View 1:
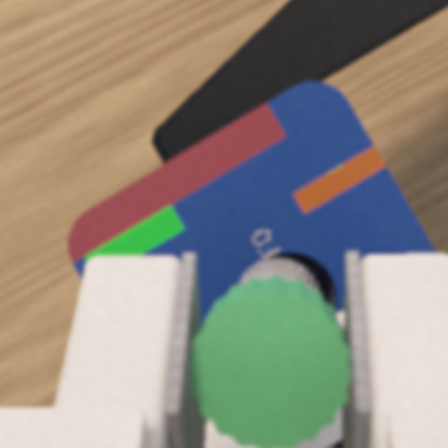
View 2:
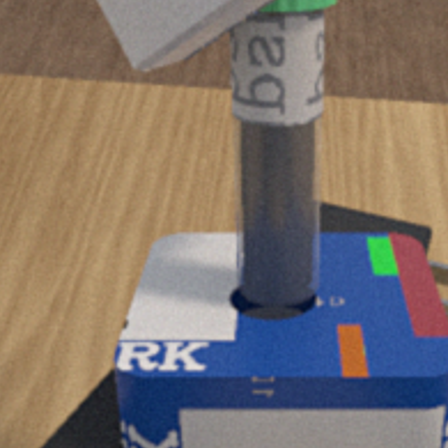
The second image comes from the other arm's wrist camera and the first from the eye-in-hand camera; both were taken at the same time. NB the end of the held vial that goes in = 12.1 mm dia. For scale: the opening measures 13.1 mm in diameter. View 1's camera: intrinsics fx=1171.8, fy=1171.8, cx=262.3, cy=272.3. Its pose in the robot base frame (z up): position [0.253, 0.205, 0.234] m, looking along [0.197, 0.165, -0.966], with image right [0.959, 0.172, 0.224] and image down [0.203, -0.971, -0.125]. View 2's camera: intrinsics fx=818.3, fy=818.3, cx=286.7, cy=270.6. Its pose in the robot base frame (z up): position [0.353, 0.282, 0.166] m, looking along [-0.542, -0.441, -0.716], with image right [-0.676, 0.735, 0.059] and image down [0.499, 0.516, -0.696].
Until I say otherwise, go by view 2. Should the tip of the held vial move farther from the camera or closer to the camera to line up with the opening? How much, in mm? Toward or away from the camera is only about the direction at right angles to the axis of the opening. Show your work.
Tip at [278, 288], opening at [273, 298]
Gap along the axis ≈ 0.7 mm
Pushed straight in, it lands at [278, 293]
Its miss has a component of 5.0 px farther from the camera
Scale that way ≈ 3.19 px/mm
Offset = 5.0 / 3.19 = 1.6 mm
Final answer: closer, 1.6 mm
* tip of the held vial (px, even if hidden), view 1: [277, 300]
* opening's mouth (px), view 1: [290, 298]
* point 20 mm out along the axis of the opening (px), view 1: [289, 318]
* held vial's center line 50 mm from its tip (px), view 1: [271, 361]
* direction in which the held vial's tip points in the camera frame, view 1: [0.03, -0.09, 1.00]
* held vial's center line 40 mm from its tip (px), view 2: [276, 14]
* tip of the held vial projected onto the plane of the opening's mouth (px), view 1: [277, 300]
